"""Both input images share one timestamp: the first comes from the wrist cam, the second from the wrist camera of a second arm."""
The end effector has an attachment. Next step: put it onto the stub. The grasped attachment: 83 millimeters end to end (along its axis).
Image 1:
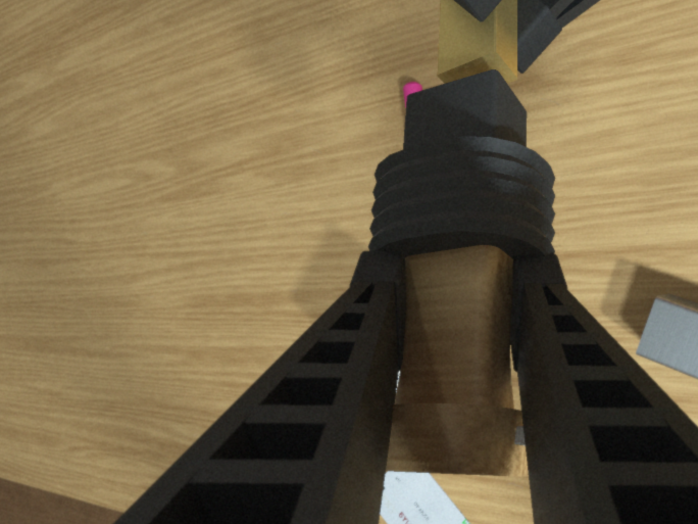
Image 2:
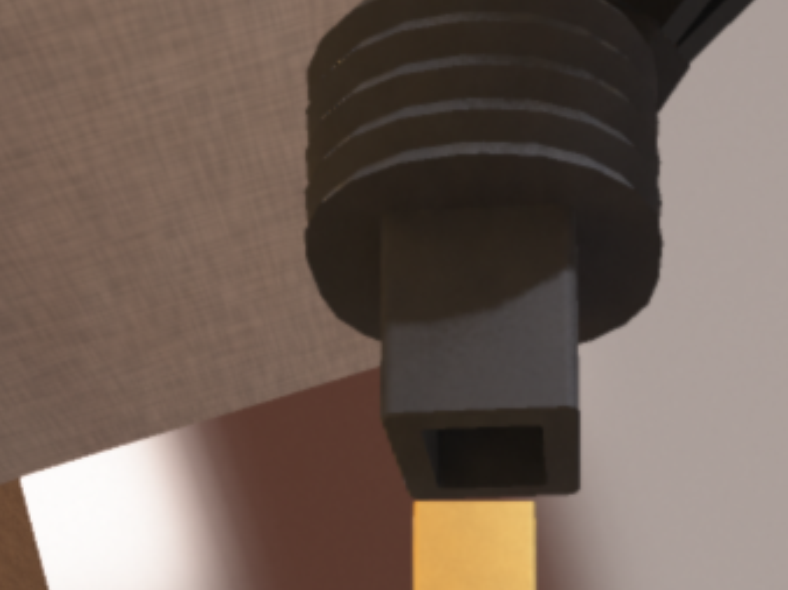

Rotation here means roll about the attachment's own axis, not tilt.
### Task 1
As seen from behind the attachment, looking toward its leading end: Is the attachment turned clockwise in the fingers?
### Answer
No
